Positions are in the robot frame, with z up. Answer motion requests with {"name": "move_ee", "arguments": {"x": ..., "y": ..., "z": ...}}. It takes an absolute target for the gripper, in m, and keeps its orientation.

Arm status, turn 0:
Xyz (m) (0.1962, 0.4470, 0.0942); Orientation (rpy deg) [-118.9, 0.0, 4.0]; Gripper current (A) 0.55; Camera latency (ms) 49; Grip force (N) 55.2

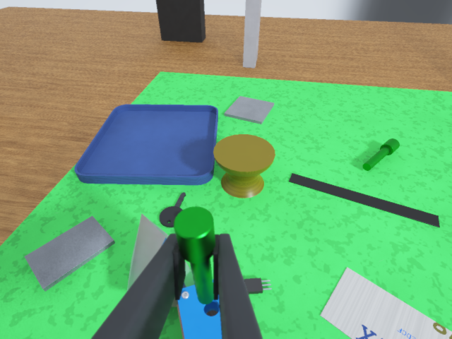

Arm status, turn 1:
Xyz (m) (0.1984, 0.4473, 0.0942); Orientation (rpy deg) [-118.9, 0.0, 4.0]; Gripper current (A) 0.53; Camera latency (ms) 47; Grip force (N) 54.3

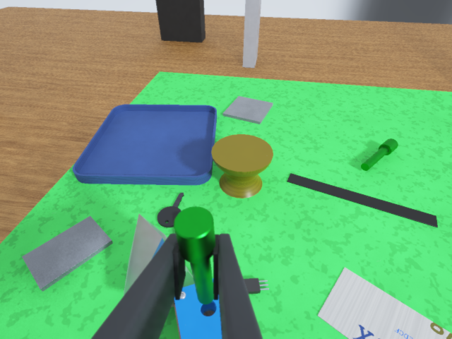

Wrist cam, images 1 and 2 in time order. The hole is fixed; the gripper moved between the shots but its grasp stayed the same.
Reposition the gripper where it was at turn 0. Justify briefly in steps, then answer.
Now at (0.1984, 0.4473, 0.0942)
Move by (-0.0022, -0.0003, 0.0000)
x: 0.1984 - 0.0022 = 0.1962
y: 0.4473 - 0.0003 = 0.4470
z: 0.0942 + 0.0000 = 0.0942
Answer: {"name": "move_ee", "arguments": {"x": 0.1962, "y": 0.4470, "z": 0.0942}}
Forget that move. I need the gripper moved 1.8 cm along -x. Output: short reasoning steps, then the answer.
Now at (0.1984, 0.4473, 0.0942)
Move by (-0.0180, 0.0000, 0.0000)
x: 0.1984 - 0.0180 = 0.1804
y: 0.4473 + 0.0000 = 0.4473
z: 0.0942 + 0.0000 = 0.0942
Answer: {"name": "move_ee", "arguments": {"x": 0.1804, "y": 0.4473, "z": 0.0942}}
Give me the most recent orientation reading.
[-118.9, 0.0, 4.0]
